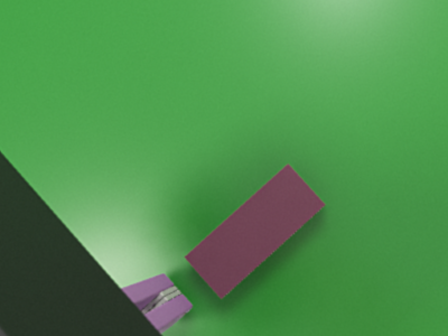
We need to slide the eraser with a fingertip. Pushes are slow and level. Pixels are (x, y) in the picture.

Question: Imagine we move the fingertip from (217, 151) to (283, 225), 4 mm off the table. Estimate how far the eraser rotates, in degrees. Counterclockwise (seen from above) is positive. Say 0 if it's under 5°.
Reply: -41
